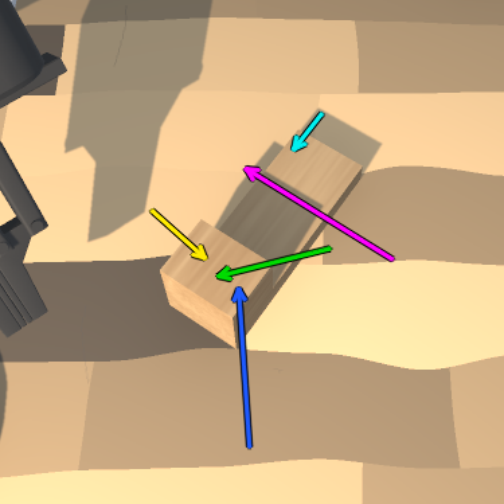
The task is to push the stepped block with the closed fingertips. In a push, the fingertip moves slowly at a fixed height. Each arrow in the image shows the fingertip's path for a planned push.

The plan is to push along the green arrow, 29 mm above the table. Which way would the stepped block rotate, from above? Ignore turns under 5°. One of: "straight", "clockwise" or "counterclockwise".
clockwise
